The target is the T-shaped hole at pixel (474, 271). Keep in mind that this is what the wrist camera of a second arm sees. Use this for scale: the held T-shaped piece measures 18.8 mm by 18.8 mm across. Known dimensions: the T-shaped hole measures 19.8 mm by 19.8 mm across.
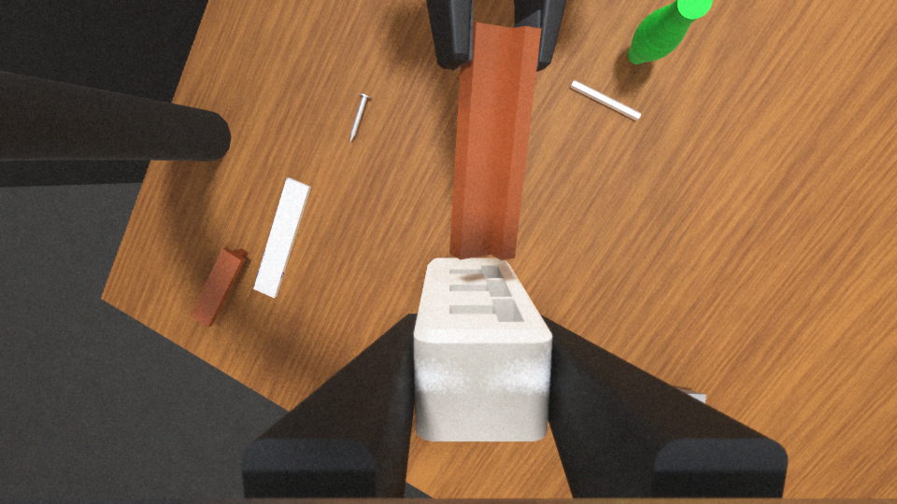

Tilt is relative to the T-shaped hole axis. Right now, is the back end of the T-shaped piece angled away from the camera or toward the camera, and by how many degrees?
Toward the camera, 8 degrees

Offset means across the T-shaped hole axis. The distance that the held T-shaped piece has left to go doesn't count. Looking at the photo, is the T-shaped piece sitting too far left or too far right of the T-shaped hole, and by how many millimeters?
Too far right, 0.8 mm

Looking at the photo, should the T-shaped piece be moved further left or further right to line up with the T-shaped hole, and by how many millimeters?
Further left, 0.8 mm

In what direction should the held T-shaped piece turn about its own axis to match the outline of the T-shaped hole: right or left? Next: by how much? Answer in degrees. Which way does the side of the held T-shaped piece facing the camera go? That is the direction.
31 degrees left

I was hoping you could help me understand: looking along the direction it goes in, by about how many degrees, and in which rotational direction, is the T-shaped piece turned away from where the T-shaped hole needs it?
31° counterclockwise

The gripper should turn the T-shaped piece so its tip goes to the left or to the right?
So the tip goes to the right.

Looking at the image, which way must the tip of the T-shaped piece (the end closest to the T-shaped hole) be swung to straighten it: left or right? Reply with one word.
right

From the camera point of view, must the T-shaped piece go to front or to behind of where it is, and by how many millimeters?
To behind, 12.0 mm

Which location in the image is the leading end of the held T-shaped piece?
(477, 252)

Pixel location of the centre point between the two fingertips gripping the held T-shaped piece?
(493, 68)

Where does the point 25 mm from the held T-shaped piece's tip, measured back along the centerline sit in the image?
(483, 182)

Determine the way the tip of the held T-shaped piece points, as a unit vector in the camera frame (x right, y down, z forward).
[-0.05, 0.94, 0.35]

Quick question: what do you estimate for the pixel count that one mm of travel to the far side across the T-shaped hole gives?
0.6

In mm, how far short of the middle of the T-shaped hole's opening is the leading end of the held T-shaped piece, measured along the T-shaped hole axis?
9.9 mm

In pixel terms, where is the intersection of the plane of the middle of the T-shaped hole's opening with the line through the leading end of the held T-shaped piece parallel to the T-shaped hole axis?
(476, 279)

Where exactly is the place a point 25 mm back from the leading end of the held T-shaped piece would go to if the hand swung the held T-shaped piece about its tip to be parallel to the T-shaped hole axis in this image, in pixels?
(478, 181)

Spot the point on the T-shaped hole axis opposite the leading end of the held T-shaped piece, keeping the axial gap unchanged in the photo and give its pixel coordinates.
(475, 246)
